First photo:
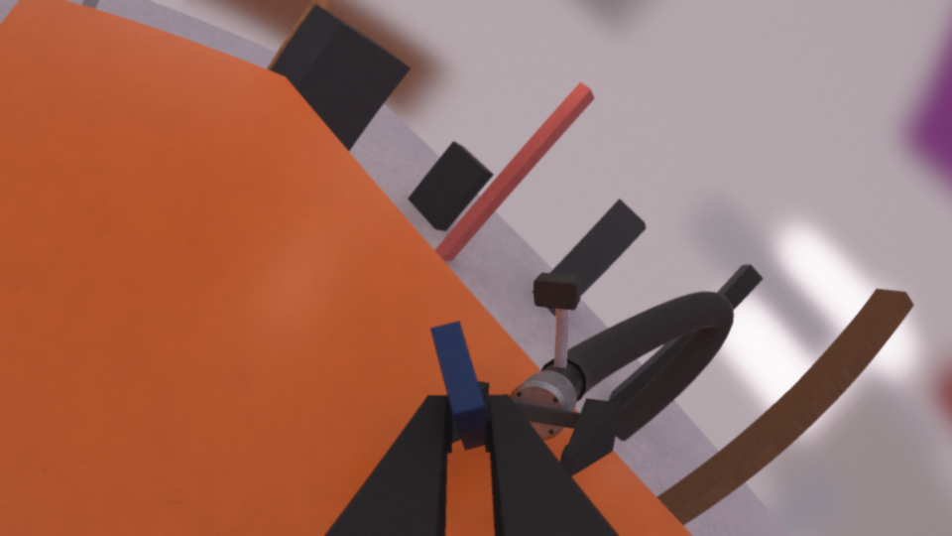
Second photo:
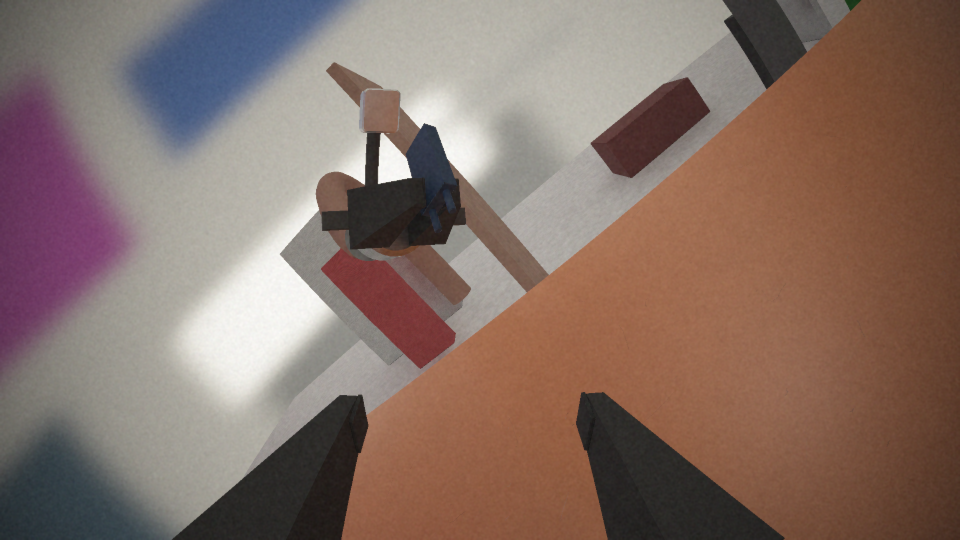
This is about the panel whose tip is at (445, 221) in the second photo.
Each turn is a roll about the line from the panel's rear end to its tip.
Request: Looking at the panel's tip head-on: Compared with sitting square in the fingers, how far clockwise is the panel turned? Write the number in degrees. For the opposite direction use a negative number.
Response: 14.5

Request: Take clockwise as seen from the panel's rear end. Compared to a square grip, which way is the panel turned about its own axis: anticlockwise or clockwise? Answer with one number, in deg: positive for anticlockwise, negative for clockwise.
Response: 14.5

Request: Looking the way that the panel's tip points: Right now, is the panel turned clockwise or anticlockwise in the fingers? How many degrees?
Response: 14.5° anticlockwise

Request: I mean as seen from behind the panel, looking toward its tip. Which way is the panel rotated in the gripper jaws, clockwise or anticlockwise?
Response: anticlockwise
